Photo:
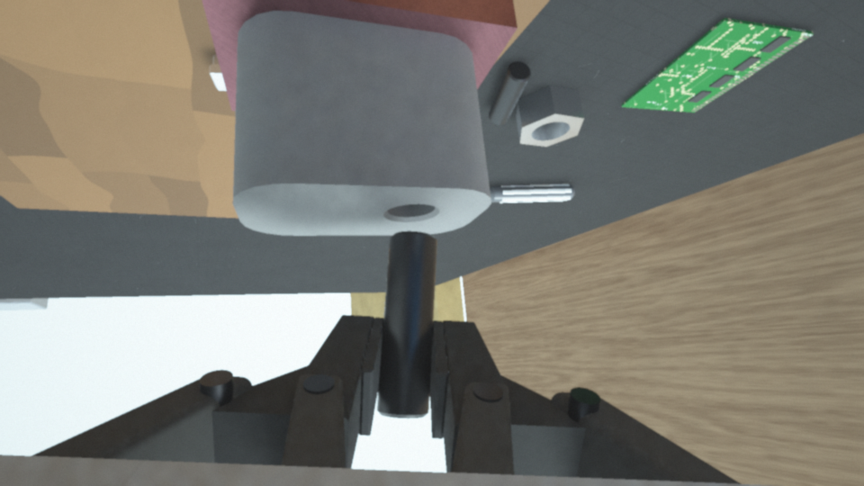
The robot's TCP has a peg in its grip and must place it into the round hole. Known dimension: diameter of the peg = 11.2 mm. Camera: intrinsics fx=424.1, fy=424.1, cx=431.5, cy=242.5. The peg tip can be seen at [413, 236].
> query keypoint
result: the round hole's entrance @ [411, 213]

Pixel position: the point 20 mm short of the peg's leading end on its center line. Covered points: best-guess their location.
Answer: [408, 322]
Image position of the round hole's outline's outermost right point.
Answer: [435, 211]
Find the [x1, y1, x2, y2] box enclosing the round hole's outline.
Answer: [387, 205, 435, 220]
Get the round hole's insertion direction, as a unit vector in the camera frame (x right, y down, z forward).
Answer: [-0.09, -0.97, 0.24]
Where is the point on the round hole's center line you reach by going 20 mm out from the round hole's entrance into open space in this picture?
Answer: [418, 296]
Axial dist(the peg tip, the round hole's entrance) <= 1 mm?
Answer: No
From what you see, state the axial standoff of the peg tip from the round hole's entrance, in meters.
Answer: 0.0057
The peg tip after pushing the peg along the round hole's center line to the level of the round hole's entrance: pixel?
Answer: [412, 213]
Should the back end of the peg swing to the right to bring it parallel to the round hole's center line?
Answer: Yes
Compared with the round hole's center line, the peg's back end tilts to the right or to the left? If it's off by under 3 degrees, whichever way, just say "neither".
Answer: Left
